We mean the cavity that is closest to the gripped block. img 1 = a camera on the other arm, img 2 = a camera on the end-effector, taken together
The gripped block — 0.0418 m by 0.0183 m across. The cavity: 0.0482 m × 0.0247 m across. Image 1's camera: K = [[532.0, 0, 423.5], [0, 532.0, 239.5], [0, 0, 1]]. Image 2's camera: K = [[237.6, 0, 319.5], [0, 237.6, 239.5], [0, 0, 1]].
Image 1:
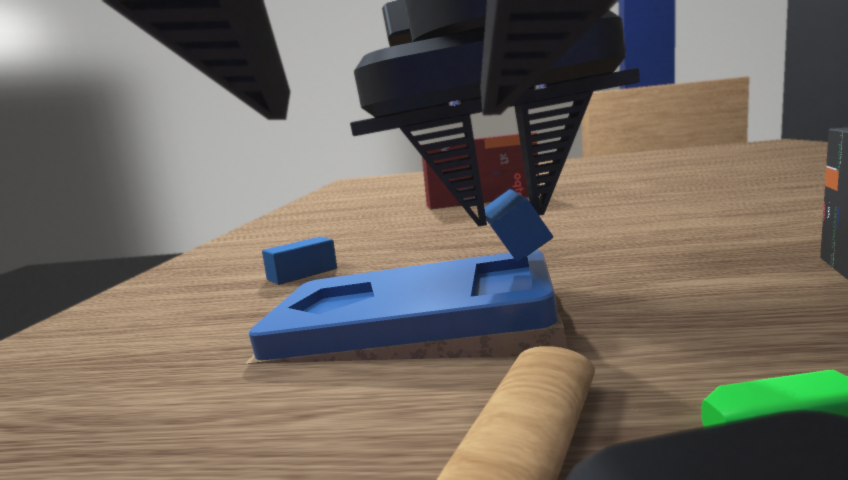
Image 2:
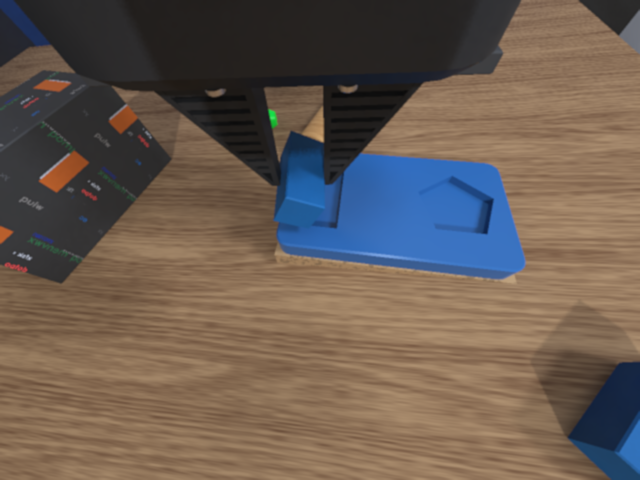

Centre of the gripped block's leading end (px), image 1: [526, 241]
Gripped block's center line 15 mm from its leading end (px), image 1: [507, 214]
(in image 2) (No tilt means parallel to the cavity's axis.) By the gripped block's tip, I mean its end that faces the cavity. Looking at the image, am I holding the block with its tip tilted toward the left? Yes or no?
Yes
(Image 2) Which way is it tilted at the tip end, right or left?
left
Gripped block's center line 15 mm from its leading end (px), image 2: [303, 173]
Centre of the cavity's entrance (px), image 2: [320, 191]
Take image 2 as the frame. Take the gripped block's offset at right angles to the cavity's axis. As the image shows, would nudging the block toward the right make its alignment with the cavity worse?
No
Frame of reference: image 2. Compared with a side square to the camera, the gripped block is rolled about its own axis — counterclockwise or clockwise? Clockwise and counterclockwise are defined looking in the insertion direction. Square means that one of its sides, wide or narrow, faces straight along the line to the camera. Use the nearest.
Counterclockwise
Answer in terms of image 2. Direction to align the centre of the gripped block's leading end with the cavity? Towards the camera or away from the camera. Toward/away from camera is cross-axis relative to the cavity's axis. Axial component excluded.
Away
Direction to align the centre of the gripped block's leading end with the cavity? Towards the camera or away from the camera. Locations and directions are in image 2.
Away
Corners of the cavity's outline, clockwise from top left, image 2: [306, 161], [345, 164], [337, 228], [292, 223]
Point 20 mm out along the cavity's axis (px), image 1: [494, 230]
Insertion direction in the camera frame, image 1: [0.18, 0.96, 0.20]
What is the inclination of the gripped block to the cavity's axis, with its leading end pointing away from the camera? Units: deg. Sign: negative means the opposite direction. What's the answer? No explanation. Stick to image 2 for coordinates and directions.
4
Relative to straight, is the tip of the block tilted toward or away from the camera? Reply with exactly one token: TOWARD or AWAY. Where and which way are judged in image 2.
AWAY
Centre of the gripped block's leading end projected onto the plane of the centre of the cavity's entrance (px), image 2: [295, 204]
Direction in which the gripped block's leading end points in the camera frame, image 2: [-0.41, 0.42, 0.81]
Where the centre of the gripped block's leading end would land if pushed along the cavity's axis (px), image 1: [530, 264]
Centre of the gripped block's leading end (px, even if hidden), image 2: [293, 192]
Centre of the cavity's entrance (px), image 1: [501, 274]
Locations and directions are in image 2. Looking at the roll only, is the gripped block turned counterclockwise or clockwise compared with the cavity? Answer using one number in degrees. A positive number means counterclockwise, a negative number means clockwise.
9
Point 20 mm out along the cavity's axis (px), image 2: [319, 166]
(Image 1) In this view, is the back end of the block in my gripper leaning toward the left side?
Yes
